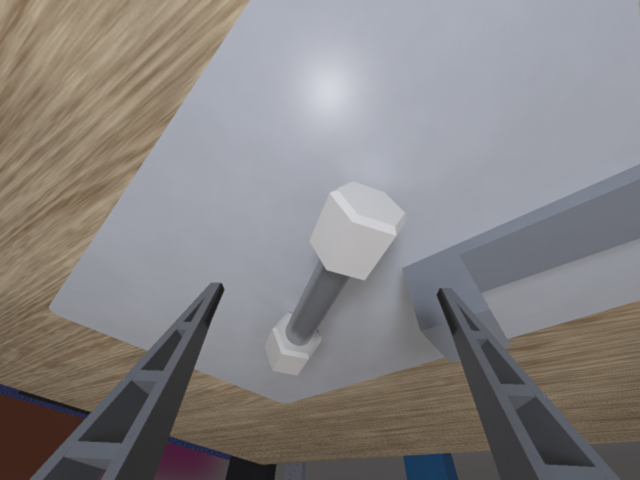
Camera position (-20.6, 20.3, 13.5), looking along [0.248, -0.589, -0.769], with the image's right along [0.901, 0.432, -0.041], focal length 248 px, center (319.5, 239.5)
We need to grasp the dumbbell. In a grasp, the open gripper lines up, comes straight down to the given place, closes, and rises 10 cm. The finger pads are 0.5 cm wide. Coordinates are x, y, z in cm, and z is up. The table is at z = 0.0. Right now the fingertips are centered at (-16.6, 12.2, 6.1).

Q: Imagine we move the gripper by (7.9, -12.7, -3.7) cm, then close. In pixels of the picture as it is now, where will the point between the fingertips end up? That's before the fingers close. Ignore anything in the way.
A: (342, 359)

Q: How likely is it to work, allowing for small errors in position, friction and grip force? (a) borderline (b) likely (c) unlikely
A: c

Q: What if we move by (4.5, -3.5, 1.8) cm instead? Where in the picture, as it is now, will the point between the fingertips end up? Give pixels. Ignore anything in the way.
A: (373, 378)

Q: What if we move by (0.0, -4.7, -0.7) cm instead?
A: (293, 324)

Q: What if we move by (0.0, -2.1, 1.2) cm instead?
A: (308, 333)

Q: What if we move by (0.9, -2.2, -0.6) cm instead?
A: (325, 306)

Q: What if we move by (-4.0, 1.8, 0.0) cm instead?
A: (256, 229)

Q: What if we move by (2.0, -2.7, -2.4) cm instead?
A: (337, 292)

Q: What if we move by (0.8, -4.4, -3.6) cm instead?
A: (310, 286)

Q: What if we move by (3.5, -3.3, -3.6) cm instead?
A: (353, 290)
